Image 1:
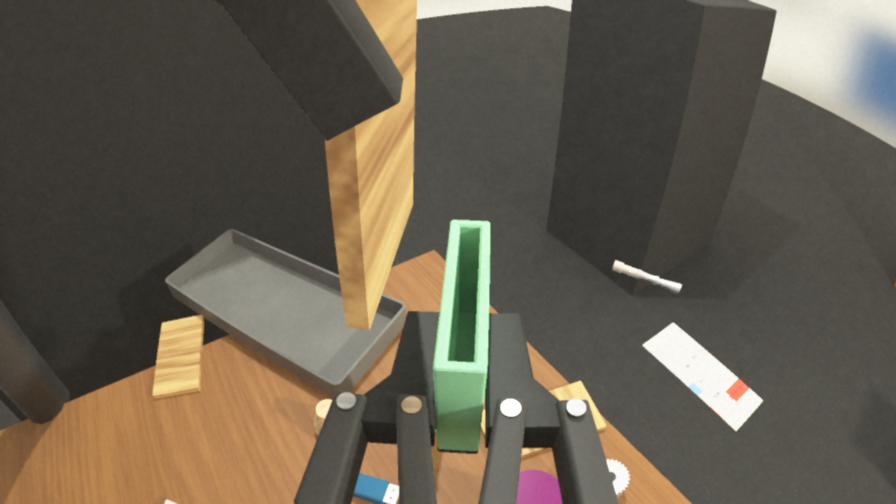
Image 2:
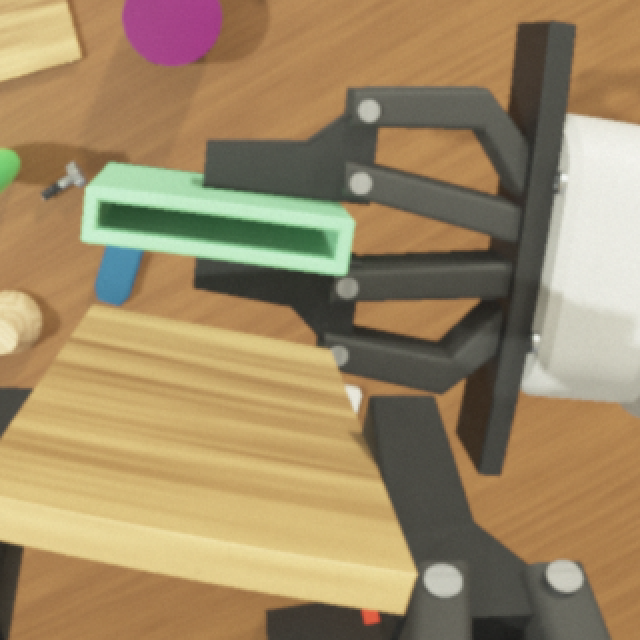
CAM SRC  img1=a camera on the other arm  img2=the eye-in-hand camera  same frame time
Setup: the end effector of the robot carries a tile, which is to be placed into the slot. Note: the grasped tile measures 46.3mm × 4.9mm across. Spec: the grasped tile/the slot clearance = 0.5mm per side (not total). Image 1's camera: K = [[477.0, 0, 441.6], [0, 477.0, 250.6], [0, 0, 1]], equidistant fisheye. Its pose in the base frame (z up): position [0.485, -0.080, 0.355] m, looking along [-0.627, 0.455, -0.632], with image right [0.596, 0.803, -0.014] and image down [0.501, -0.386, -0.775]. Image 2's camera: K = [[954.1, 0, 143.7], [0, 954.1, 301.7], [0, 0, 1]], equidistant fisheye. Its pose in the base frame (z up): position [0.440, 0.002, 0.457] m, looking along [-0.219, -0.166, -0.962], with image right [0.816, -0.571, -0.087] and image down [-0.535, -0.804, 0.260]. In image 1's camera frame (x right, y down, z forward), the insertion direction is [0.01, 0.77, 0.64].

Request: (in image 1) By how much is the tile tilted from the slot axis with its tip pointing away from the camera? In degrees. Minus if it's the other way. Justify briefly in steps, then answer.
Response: If it were straight, the tile would be seen about 50° from end-on
It's seen about 50° from end-on
Its tail end leans 50 - 50 = 0°
Answer: 0
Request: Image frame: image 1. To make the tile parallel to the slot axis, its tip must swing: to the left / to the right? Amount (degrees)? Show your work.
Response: Tip at (384, 257)
50 mm back along its center line: (379, 45)
If it were straight, that would be at (362, 47)
The difference has a component of 16.6 px to the right
At about 5.48 px/mm, that's 16.6 / 5.48 = 3.0 mm
Its tail end leans asin(3.0 / 50) = 3° that way, so its tip points to the left
Answer: Right, 3°
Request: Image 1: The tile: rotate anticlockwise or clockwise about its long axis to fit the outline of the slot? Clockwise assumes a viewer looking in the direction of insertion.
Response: Anticlockwise
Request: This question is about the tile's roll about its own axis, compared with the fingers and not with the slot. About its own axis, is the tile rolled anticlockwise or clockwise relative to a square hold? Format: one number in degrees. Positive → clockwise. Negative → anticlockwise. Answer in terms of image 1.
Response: 10
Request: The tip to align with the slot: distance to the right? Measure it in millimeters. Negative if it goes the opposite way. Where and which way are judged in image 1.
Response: 19.5
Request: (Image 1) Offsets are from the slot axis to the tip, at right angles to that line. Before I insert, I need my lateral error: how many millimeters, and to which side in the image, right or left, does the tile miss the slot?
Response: 19.5 mm, left
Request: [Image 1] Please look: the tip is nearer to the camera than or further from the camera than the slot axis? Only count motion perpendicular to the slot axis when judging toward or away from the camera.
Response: Further
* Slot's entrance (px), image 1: (466, 283)
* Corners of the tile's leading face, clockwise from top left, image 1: (395, 203), (412, 205), (369, 331), (346, 327)
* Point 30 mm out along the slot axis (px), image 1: (468, 177)
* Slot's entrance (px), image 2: (217, 230)
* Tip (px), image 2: (209, 339)
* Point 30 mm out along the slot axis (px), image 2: (217, 265)
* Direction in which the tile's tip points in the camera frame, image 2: [0.09, -0.20, 0.98]
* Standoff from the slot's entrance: 8.1 mm
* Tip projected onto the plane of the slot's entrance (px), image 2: (210, 327)
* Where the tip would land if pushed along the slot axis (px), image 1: (387, 282)
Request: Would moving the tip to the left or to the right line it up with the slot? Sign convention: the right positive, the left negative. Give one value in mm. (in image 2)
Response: 1.2
